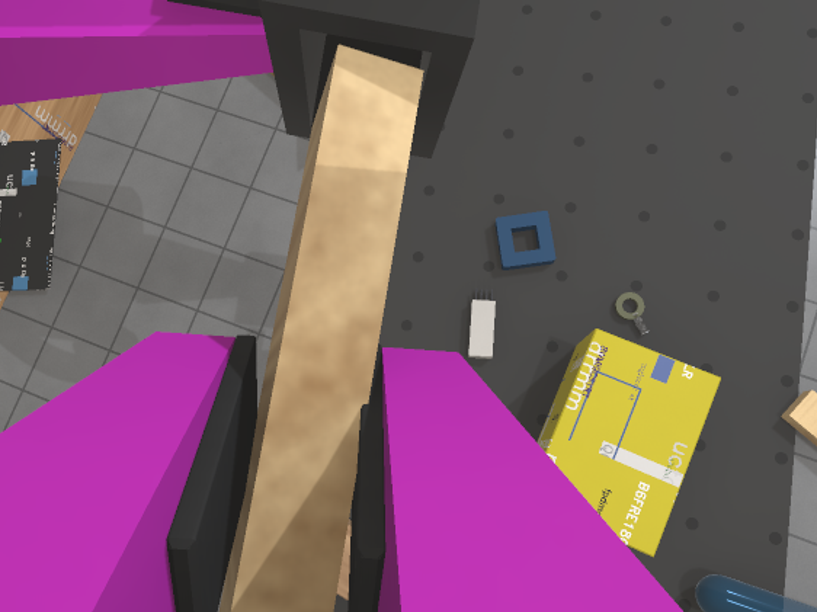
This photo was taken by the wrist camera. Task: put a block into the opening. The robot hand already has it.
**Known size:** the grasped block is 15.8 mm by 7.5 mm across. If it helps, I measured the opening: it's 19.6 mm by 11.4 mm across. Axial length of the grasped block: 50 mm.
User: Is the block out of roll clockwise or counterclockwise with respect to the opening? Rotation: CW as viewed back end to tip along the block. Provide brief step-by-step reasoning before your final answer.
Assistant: Across its tip, its midline runs from (323, 89) to (399, 111)
Matched to the opening, that would run from (323, 93) to (400, 108)
So it's rolled about 10° clockwise
So: clockwise
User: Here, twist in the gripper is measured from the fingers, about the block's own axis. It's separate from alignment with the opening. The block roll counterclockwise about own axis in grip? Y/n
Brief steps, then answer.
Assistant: Across its tip, its midline runs from (323, 89) to (399, 111)
Square in the fingers, that would run from (323, 93) to (400, 107)
So it's rolled about 10° clockwise
So: no
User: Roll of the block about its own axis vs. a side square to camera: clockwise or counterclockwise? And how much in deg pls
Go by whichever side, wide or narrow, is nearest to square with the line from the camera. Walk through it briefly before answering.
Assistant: Across its tip, its midline runs from (323, 89) to (399, 111)
Square to the camera, that would run from (323, 92) to (400, 109)
So it's rolled about 7° clockwise
So: 7 deg clockwise
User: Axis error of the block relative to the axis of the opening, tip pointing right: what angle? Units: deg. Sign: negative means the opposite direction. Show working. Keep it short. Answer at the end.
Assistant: Tip at (362, 100)
30 mm back along its center line: (306, 408)
If it were straight, that would be at (313, 409)
The difference has a component of 7.2 px left
At about 11.07 px/mm, that's 7.2 / 11.07 = 0.7 mm
Its back end leans asin(0.7 / 30) = 1° that way, so its tip points right
So: 1
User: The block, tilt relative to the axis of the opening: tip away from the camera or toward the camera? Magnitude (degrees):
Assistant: 3 deg away
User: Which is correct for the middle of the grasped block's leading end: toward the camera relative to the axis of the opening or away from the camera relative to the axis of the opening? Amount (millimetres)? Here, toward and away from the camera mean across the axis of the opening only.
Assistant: 2.1 mm toward
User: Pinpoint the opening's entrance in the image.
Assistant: (362, 95)
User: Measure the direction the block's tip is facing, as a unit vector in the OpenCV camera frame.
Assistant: [0.16, -0.98, 0.15]
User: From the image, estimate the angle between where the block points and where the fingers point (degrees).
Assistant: 50
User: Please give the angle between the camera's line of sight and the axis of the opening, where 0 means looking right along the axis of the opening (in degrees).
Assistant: 64
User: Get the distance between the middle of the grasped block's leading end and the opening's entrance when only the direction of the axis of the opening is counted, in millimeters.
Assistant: 1.5
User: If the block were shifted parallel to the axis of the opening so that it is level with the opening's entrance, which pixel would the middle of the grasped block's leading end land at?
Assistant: (364, 85)
